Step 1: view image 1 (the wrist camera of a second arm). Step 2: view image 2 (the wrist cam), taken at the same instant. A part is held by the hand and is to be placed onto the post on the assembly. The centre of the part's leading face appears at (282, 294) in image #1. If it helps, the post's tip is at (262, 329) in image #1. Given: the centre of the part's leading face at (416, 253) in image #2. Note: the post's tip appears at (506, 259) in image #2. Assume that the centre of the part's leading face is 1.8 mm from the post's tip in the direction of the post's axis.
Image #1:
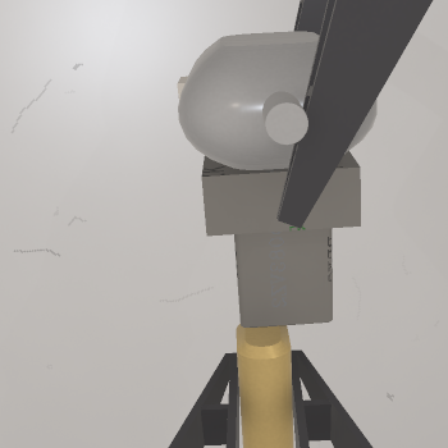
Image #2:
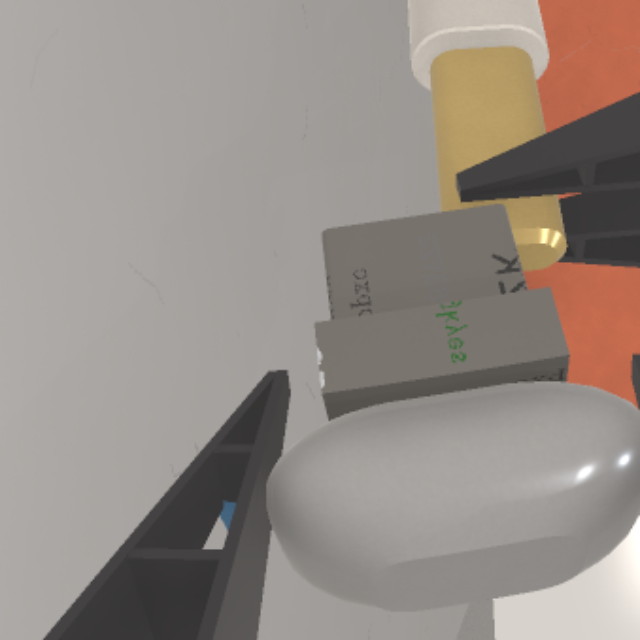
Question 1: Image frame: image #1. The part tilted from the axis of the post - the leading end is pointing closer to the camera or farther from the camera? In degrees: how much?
6 degrees farther
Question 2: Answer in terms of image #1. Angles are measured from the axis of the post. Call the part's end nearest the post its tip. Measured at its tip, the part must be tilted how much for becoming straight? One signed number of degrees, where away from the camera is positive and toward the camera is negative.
-6°
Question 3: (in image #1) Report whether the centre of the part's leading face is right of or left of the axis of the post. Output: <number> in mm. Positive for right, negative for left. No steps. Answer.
5
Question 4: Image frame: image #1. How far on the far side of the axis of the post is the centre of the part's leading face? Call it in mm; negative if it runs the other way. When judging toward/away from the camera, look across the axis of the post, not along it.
17
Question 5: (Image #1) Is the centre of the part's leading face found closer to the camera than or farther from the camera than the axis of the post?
farther
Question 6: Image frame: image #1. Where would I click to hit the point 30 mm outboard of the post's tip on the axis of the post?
(255, 197)
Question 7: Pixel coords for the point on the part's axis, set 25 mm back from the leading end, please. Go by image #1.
(277, 197)
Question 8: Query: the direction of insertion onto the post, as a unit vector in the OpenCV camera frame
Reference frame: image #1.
[0.05, 0.96, 0.29]
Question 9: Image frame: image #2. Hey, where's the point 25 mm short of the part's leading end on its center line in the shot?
(438, 370)
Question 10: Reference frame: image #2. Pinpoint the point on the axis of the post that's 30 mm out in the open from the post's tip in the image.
(524, 397)
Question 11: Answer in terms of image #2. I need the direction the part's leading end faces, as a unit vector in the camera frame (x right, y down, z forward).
[-0.17, -0.73, 0.66]
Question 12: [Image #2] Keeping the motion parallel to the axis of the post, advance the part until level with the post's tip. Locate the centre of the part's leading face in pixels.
(416, 245)
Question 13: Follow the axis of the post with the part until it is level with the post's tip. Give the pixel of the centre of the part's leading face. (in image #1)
(282, 301)
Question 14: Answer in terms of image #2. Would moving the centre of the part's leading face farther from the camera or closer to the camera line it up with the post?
farther
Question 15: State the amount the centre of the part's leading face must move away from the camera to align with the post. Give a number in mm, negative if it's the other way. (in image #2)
6
